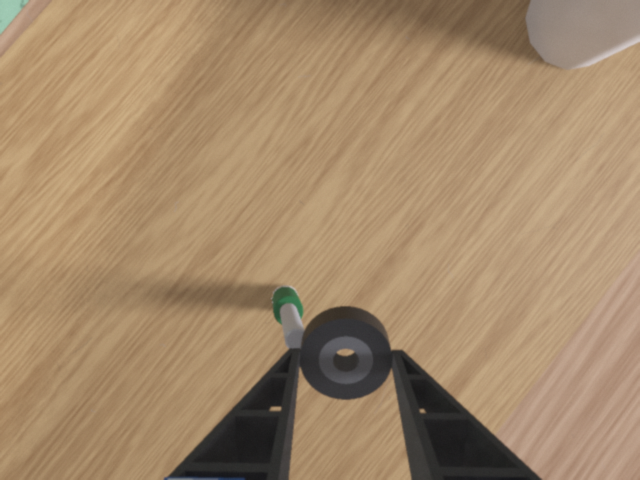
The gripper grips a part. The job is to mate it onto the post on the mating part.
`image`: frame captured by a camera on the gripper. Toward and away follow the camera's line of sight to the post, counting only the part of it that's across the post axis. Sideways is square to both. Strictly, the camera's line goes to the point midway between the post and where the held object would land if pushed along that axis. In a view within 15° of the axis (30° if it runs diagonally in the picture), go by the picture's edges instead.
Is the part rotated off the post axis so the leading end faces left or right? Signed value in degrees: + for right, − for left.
14
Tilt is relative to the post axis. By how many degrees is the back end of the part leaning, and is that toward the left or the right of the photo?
14°, toward the left.
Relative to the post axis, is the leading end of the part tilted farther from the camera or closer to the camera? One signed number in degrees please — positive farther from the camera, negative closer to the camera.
-11
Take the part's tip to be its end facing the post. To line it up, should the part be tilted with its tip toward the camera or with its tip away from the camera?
Tilt it 11° with its tip away from the camera.
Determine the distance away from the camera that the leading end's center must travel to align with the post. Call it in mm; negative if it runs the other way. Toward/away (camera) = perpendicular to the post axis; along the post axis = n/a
-8
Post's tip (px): (296, 340)
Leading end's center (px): (345, 344)
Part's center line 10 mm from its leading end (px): (345, 359)
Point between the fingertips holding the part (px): (345, 356)
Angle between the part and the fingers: 0°
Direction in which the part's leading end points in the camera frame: [0.03, -0.30, 0.95]
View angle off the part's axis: 31°
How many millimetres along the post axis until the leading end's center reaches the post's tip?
Hard to tell when looking along the axis: roughly 0 to 16 mm. A side view would help.
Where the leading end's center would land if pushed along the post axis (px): (342, 341)
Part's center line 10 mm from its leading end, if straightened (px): (349, 351)
